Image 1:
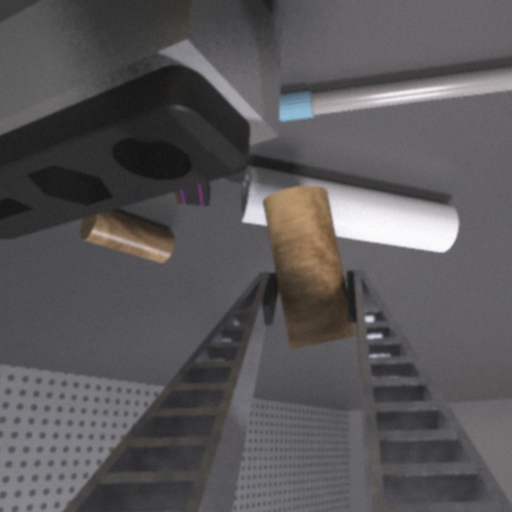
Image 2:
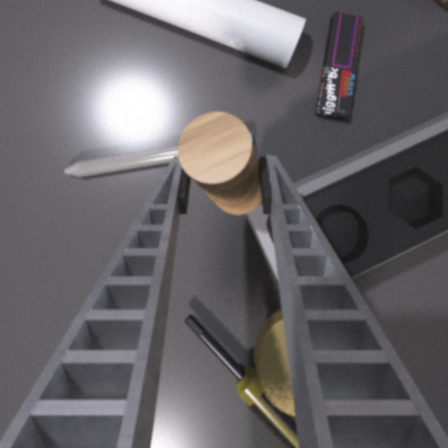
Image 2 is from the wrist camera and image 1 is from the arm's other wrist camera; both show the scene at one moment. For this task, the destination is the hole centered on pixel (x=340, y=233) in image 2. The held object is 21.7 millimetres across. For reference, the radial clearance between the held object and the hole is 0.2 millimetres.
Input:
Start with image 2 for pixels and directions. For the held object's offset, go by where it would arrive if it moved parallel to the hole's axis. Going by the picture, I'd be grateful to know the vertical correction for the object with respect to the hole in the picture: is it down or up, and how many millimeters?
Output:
Down, 18.1 mm
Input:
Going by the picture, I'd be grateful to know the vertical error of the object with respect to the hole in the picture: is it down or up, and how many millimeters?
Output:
Up, 18.1 mm
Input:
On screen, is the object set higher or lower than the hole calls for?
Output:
higher
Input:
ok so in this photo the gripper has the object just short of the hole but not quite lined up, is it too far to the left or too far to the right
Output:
too far to the left
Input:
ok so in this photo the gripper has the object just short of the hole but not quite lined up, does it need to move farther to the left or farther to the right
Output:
farther to the right
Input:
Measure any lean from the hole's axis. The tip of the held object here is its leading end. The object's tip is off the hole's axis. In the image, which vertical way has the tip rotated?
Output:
Down
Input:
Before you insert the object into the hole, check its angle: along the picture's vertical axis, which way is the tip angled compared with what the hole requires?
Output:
Down
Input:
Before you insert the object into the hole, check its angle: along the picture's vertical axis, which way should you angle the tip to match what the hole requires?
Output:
Up
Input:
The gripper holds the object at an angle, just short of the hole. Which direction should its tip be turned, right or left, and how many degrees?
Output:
Left, 10 degrees
